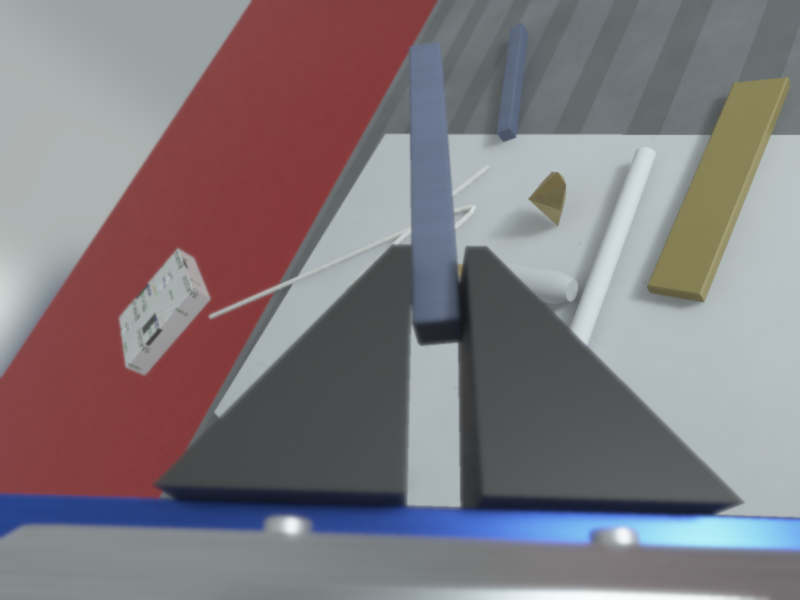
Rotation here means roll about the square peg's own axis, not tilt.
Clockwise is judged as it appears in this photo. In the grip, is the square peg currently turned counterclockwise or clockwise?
Counterclockwise
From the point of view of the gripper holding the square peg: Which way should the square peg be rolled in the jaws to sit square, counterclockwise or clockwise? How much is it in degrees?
10 degrees clockwise
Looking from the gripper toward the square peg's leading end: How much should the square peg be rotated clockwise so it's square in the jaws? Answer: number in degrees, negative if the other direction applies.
10
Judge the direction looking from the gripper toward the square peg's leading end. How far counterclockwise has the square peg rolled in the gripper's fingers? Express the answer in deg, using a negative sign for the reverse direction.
10
